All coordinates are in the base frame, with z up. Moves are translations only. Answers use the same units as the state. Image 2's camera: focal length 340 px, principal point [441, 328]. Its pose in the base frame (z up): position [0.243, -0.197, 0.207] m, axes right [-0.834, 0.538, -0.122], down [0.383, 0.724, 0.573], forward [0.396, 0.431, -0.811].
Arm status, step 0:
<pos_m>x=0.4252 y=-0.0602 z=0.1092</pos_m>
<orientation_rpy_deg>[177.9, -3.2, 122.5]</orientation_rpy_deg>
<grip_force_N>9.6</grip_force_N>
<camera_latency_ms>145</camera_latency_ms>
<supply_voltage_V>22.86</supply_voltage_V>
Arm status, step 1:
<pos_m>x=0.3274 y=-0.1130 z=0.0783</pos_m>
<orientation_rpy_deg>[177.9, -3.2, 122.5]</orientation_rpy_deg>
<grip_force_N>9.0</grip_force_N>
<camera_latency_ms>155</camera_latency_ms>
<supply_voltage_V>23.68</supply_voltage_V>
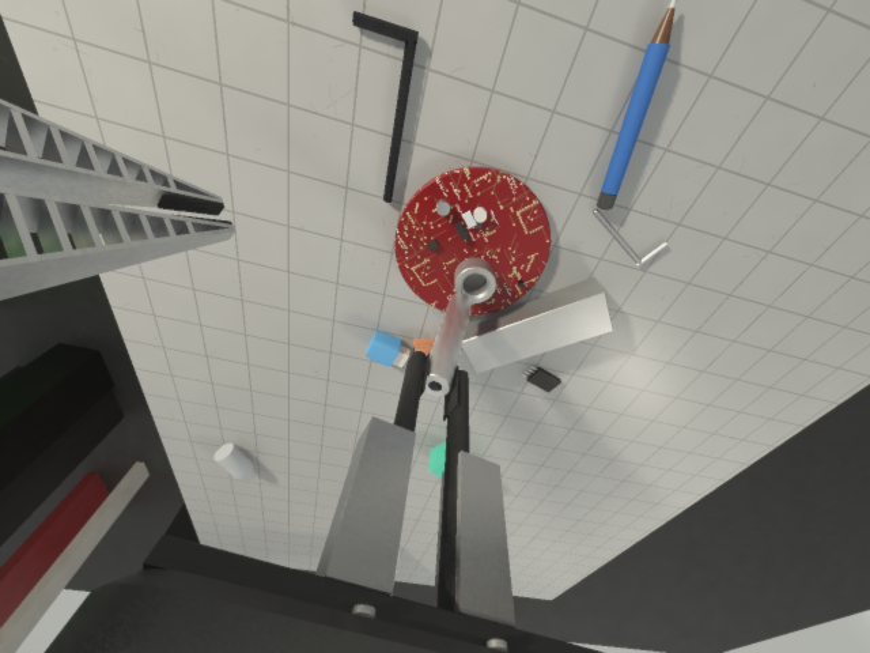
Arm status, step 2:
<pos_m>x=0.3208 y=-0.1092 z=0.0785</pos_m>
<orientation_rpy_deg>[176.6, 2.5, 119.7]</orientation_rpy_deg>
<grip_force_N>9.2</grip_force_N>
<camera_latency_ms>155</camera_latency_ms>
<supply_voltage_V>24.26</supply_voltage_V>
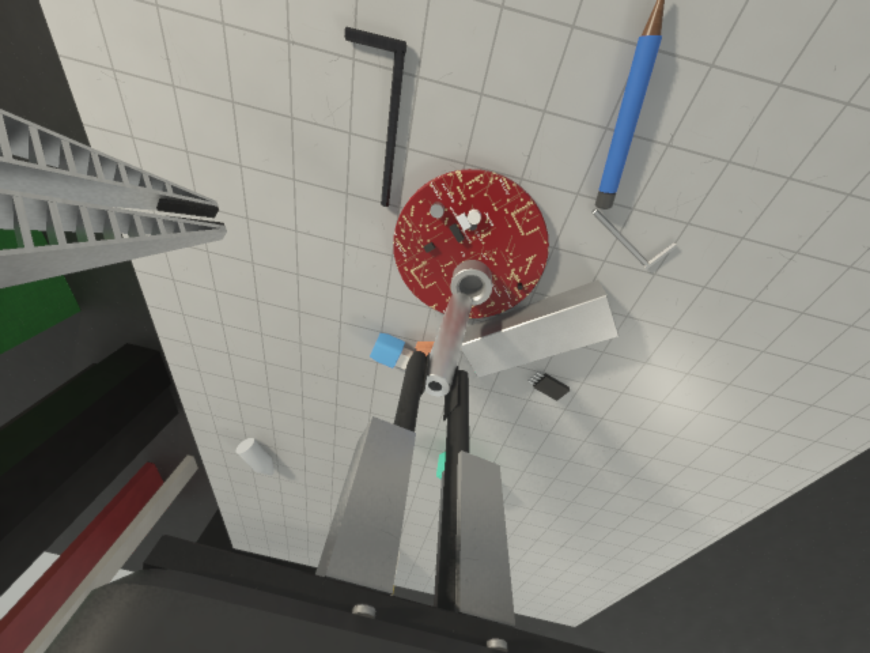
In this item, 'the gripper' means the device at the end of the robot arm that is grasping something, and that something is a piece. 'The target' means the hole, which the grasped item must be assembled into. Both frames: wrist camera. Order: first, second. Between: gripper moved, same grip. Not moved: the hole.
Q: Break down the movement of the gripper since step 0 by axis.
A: x=-0.1044 y=-0.0490 z=-0.0307
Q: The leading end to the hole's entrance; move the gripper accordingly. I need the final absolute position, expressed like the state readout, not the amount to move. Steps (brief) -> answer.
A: Now at x=0.3208 y=-0.1092 z=0.0785
Move by x=-0.0106 y=-0.0054 z=-0.0009
x: 0.3208 - 0.0106 = 0.3102
y: -0.1092 - 0.0054 = -0.1146
z: 0.0785 - 0.0009 = 0.0776
So: x=0.3102 y=-0.1146 z=0.0776
